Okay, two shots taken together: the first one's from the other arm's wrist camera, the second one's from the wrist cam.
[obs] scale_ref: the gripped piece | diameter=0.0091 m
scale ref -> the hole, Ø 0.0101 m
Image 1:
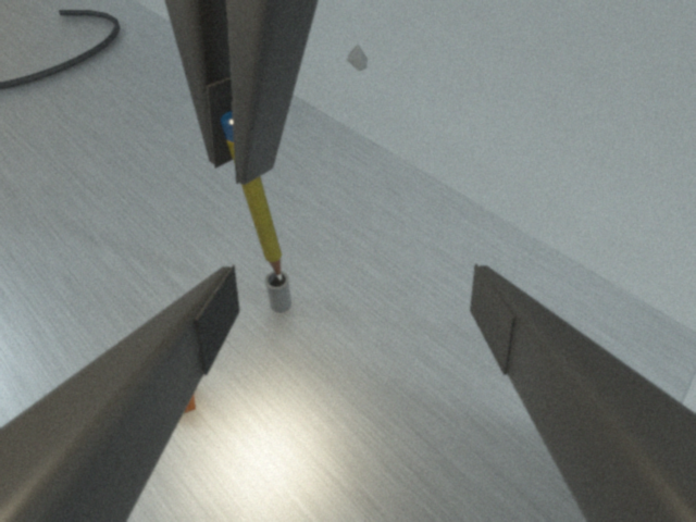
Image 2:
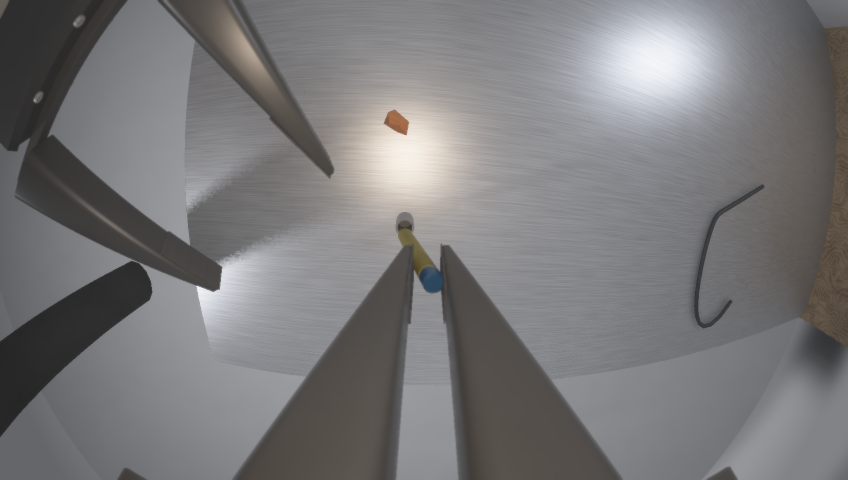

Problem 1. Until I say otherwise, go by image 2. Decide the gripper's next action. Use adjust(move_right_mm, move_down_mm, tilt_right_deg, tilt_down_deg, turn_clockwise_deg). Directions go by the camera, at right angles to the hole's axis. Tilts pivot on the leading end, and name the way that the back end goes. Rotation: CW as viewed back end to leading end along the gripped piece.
adjust(2.5, -0.4, -9, 0, 0)
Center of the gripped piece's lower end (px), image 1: (280, 279)
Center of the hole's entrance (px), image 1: (276, 279)
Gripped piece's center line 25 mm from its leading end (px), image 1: (270, 247)
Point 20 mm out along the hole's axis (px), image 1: (273, 257)
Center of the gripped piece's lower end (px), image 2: (401, 228)
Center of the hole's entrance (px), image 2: (404, 227)
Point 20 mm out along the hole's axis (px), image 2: (404, 234)
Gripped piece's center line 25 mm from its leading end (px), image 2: (406, 238)
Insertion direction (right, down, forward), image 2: [-0.06, -0.26, 0.96]
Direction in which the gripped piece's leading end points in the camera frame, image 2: [-0.20, -0.26, 0.94]
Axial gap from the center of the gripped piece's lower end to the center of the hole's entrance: 2.3 mm
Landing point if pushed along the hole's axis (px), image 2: (401, 228)
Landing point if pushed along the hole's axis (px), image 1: (280, 281)
